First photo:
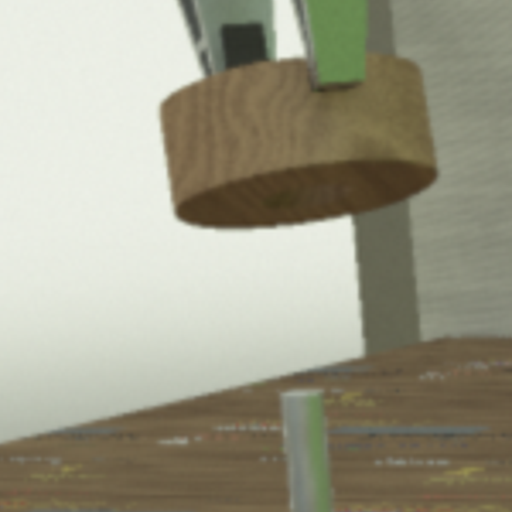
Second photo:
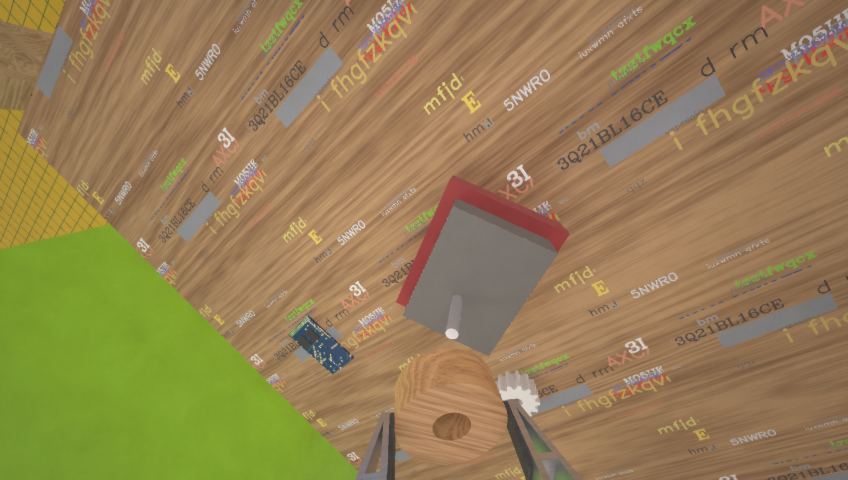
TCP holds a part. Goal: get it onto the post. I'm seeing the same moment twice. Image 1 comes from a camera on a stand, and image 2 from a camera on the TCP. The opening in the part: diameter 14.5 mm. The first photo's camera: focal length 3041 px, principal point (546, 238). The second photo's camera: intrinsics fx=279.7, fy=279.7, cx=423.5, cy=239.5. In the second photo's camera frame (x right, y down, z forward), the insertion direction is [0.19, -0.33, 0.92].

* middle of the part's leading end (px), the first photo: (306, 196)
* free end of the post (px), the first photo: (301, 393)
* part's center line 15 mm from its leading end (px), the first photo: (292, 104)
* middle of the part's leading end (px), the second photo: (444, 387)
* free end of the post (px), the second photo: (451, 333)
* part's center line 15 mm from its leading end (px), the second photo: (450, 421)
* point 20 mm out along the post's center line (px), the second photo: (447, 362)
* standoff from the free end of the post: 31 mm
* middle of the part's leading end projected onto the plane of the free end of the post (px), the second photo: (451, 339)
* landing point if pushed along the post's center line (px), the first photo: (324, 390)
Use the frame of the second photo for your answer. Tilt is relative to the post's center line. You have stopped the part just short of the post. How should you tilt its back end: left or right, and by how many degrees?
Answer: Left, 16°
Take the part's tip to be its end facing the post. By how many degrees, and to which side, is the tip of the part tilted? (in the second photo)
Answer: 16° to the left
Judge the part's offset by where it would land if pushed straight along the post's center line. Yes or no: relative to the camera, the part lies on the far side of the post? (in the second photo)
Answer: Yes
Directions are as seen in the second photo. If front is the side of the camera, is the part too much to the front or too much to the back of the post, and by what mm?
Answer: Too much to the back, 4 mm.
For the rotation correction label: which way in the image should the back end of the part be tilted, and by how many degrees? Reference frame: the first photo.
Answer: Right, 3°
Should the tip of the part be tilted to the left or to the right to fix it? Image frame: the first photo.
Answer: The tip should be tilted to the left.
